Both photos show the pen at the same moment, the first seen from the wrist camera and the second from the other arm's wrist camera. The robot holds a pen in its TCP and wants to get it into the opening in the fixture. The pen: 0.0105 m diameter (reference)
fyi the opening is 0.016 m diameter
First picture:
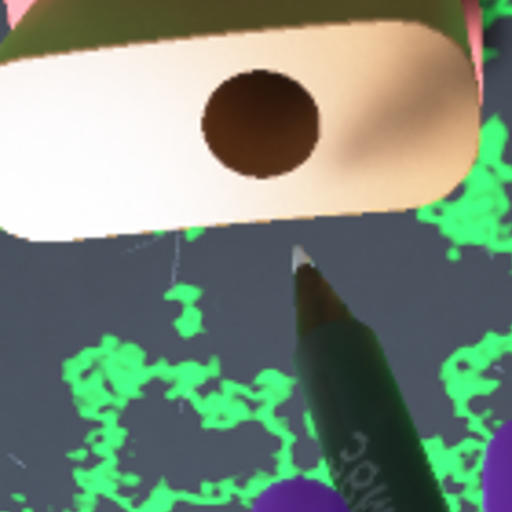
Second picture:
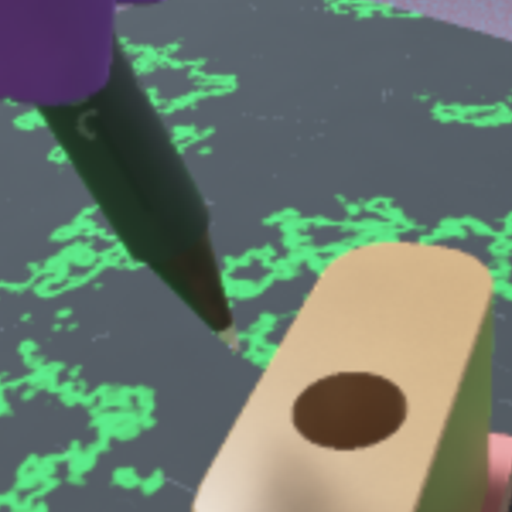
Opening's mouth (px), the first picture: (261, 125)
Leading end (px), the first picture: (296, 248)
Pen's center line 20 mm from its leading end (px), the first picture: (331, 342)
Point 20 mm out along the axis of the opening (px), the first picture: (248, 190)
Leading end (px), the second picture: (237, 349)
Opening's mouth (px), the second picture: (349, 409)
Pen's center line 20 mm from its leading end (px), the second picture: (175, 244)
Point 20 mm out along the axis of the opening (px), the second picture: (336, 289)
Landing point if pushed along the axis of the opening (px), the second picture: (250, 414)
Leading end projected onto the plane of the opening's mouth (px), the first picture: (300, 208)
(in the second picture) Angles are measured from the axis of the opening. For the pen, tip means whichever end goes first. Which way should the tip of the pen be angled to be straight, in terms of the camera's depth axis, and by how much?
Toward the camera, 9°
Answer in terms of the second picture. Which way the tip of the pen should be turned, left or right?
It should be turned to the left.
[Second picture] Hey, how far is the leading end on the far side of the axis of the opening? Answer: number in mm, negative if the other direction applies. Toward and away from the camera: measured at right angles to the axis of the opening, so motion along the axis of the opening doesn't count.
2.2
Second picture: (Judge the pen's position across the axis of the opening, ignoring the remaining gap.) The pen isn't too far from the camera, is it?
Yes, it is.
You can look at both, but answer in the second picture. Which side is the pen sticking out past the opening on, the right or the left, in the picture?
left
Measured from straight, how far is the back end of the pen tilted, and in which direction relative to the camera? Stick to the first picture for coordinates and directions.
4°, away from the camera
